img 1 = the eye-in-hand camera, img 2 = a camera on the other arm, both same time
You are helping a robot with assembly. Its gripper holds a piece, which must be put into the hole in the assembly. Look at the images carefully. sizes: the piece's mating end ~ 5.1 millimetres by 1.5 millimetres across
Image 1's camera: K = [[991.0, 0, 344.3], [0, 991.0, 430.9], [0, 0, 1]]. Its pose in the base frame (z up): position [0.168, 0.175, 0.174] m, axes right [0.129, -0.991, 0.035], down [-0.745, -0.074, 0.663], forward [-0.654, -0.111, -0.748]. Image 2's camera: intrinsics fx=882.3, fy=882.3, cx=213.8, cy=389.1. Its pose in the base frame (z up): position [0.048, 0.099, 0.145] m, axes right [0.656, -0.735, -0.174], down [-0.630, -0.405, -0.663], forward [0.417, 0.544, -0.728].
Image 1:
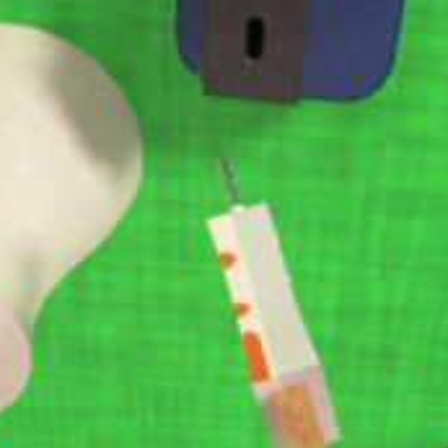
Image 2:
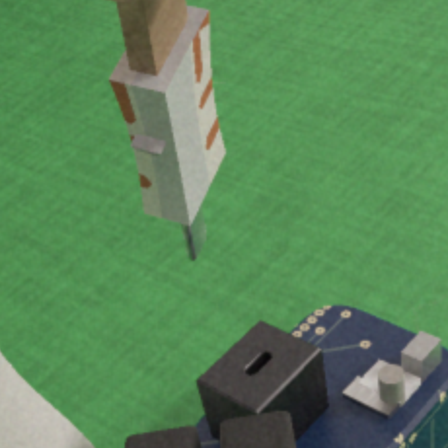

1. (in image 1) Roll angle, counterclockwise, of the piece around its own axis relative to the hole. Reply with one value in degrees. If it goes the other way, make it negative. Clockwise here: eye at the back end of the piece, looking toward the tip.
18
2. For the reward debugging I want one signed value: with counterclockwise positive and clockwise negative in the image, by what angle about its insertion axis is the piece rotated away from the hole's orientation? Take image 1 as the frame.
18°
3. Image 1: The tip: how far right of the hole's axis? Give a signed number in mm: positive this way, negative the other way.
-1.9
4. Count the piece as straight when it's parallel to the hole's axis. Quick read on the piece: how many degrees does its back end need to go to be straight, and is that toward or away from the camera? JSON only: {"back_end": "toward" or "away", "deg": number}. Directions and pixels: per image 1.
{"back_end": "toward", "deg": 9}
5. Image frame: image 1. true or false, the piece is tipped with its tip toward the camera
true
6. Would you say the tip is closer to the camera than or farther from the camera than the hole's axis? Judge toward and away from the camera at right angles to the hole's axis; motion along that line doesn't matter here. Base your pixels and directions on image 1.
Farther
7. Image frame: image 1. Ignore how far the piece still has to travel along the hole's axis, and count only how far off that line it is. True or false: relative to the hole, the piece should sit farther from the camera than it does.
False
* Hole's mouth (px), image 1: (254, 40)
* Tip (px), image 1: (225, 170)
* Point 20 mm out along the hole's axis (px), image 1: (248, 100)
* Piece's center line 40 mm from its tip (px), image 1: (304, 431)
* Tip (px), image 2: (197, 247)
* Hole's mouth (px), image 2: (258, 363)
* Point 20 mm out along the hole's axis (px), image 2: (240, 273)
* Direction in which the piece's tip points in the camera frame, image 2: [0.09, 0.43, 0.90]
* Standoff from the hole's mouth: 28.3 mm
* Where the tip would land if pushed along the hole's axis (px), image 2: (228, 377)
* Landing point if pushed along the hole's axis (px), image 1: (236, 76)
